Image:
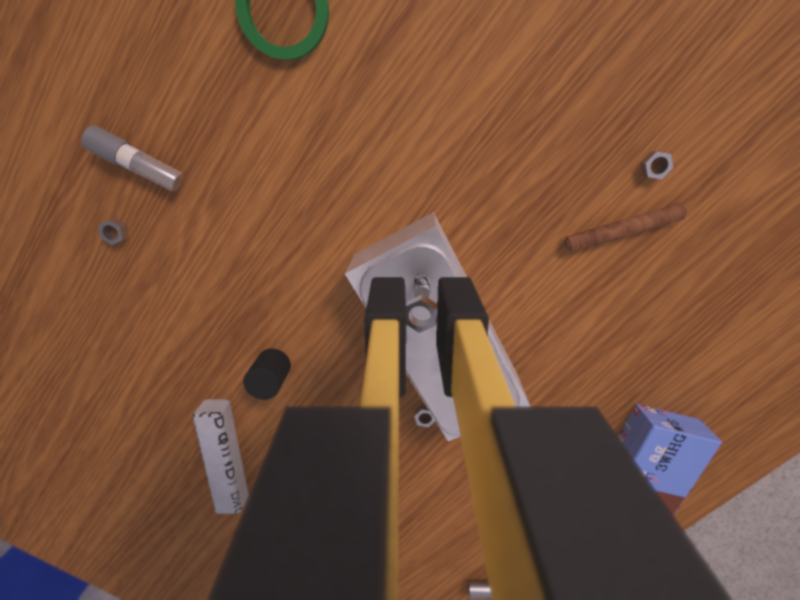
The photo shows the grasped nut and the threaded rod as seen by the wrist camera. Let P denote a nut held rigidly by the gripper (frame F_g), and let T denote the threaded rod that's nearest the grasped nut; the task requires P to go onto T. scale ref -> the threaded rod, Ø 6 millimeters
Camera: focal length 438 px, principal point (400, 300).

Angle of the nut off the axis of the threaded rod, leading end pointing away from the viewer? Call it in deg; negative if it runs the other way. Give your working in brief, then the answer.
Leading end at (422, 310)
10 mm back along its center line: (417, 322)
If it were straight, that would be at (422, 323)
The difference has a component of 0.8 px toward the viewer
At about 3.08 px/mm, that's 0.8 / 3.08 = 0.3 mm
Its tail end leans asin(0.3 / 10) = 2° that way, so its leading end points away from the viewer
Final answer: +2
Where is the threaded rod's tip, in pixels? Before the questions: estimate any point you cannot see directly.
(421, 293)
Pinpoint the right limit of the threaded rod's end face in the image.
(430, 293)
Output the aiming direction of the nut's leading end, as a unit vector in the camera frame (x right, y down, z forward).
[0.20, -0.34, 0.92]
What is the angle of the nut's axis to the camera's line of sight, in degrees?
23
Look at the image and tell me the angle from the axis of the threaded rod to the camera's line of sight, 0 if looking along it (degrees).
21
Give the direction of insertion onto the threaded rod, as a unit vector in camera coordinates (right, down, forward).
[0.04, -0.37, 0.93]
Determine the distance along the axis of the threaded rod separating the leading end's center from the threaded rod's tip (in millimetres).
15.0
